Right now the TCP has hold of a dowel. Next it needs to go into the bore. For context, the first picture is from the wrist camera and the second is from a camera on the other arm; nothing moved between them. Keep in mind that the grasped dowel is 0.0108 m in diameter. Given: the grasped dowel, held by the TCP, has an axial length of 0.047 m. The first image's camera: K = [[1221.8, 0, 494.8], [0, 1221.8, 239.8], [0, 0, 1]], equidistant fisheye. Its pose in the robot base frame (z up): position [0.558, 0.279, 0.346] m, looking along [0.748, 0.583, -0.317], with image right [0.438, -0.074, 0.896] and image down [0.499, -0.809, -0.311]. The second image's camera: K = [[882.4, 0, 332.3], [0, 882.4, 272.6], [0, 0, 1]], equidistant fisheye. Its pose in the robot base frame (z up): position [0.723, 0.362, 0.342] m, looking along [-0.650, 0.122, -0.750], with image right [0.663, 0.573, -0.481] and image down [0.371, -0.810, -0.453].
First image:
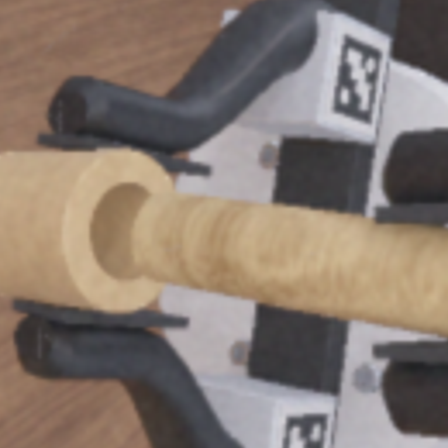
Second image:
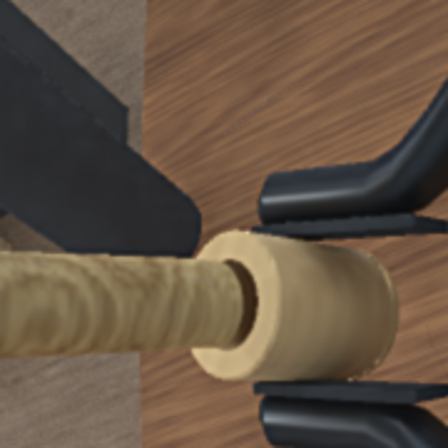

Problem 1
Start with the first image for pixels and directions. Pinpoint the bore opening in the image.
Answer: (127, 231)
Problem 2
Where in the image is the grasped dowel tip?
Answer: (162, 236)
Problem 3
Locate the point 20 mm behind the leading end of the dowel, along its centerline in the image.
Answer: (293, 257)
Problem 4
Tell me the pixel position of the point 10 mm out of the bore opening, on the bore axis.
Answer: (185, 235)
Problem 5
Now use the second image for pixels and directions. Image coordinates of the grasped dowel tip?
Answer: (214, 303)
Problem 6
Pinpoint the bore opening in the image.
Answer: (227, 304)
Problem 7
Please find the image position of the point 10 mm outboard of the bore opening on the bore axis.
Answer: (164, 299)
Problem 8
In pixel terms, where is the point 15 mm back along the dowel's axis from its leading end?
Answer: (116, 304)
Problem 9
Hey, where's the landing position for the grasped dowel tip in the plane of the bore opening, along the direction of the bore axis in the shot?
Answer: (238, 305)
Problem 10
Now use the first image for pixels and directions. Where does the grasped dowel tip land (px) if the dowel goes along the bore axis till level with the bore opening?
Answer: (140, 234)
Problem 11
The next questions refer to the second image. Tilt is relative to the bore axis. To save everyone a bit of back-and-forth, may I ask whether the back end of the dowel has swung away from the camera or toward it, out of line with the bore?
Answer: Toward
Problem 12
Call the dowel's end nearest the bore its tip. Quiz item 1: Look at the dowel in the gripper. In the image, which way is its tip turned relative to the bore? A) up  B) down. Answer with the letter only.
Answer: A
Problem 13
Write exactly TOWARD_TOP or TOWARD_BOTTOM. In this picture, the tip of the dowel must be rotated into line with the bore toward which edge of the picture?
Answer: TOWARD_BOTTOM
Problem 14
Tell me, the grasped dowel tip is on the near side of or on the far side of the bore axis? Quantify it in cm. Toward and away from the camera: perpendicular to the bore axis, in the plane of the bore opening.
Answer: 0.21 cm to the near side
